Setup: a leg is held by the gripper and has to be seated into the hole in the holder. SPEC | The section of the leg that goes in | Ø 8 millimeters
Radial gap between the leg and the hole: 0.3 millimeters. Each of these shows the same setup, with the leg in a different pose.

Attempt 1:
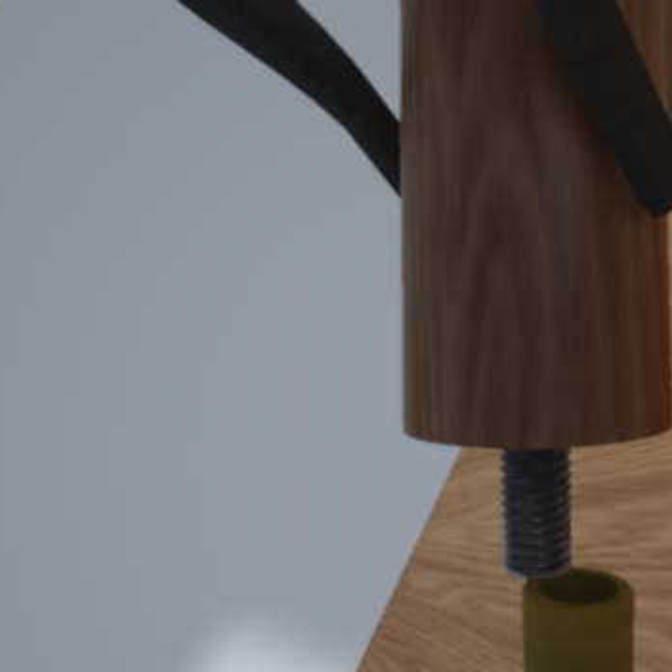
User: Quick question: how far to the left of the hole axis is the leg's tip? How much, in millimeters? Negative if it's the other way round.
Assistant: 4.3
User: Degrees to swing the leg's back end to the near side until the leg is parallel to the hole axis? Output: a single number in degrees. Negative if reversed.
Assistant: 0
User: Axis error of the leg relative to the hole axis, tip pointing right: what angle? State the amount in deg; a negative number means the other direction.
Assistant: 0
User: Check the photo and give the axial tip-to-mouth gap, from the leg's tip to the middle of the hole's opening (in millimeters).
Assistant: 0.2

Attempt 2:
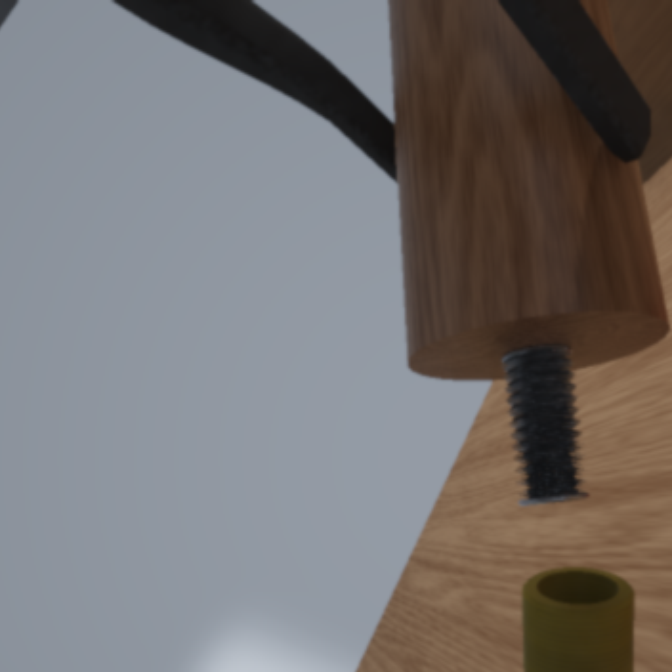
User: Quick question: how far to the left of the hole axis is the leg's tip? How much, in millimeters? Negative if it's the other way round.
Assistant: 2.4
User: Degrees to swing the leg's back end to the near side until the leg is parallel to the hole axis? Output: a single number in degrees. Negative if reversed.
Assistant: 15
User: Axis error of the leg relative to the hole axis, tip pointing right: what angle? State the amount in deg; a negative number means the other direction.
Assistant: 7
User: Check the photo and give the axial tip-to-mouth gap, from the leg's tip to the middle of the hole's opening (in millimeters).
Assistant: 8.1

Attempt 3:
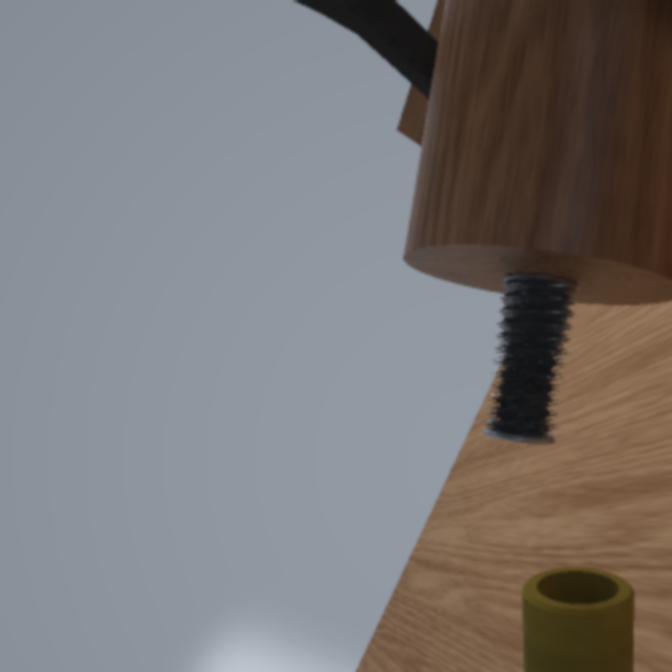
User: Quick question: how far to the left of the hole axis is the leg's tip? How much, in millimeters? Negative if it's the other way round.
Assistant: 6.0
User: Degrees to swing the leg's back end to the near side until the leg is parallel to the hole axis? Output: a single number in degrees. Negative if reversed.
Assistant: 6
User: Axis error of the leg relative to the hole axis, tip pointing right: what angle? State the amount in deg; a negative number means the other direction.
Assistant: -9
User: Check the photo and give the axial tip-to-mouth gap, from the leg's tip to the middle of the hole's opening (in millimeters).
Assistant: 15.2

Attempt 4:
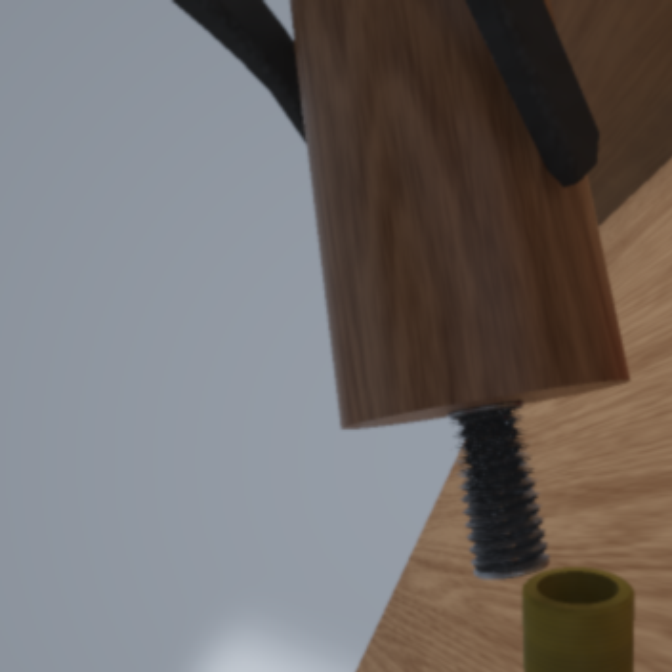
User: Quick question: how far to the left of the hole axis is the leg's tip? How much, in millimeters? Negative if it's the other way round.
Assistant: 6.6
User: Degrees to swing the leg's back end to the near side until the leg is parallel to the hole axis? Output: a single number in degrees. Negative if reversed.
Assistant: 9
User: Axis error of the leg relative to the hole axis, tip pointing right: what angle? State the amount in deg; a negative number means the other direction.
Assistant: 8
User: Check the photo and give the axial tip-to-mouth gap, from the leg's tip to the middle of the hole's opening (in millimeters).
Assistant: 3.1

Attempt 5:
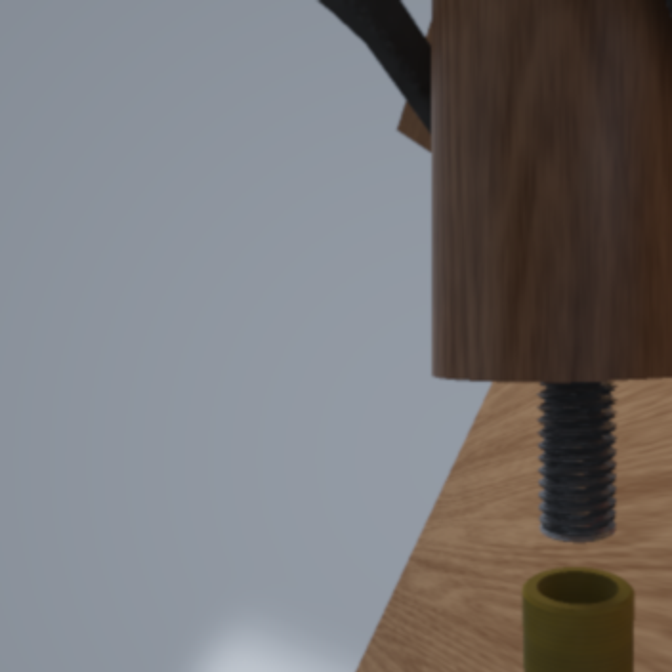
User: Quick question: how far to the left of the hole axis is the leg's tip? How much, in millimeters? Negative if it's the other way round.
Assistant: 0.0
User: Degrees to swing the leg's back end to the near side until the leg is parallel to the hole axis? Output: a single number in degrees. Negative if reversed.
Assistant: 0
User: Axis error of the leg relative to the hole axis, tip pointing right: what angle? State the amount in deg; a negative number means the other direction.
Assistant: 0
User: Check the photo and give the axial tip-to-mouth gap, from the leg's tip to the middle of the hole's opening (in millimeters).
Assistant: 6.1

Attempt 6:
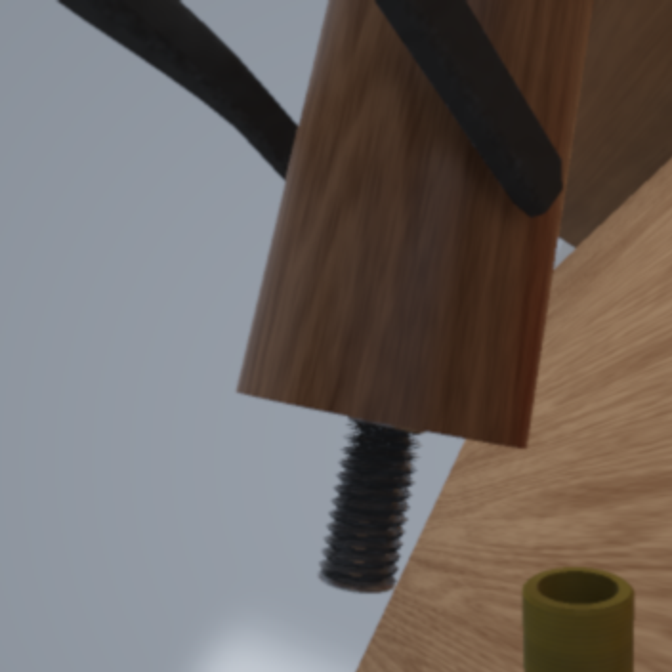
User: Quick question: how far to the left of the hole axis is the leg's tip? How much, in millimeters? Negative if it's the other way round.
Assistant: 22.6
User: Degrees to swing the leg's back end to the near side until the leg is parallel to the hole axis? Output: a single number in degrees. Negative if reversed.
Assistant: 9
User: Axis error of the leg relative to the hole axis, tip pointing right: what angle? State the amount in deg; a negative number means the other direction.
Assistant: -13
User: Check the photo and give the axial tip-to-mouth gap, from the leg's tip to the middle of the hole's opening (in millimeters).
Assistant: 2.3
